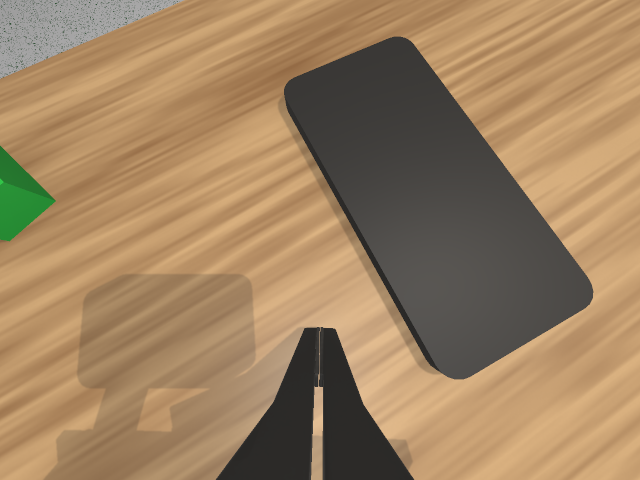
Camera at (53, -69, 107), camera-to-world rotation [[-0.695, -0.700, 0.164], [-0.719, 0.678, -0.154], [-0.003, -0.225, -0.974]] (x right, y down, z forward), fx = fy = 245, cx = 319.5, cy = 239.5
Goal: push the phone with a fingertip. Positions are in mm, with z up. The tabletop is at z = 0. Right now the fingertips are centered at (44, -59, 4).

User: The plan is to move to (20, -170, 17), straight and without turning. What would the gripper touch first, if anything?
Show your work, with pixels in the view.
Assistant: Path of the gripper's tip: (319, 332) to (562, 177)
Height above the table: 4 mm to 17 mm
After 28 mm, a finger hits the phone at (394, 290).
Answer: The phone
